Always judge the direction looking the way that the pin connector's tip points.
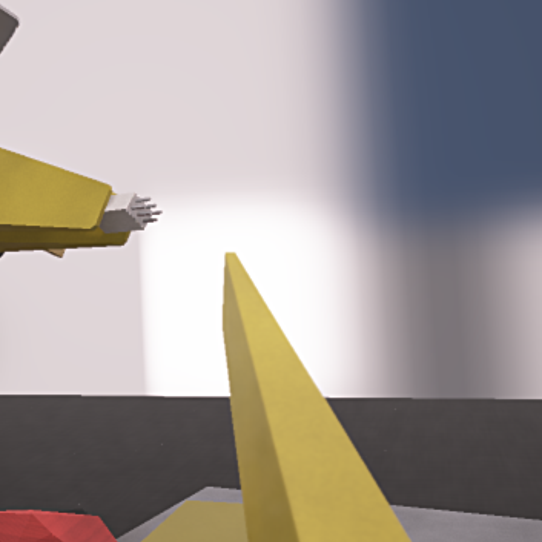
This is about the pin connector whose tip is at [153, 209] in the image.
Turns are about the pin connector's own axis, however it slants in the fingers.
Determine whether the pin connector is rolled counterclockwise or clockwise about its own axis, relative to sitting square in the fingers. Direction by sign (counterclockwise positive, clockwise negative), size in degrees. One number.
19

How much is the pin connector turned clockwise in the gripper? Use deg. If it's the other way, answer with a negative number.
-19
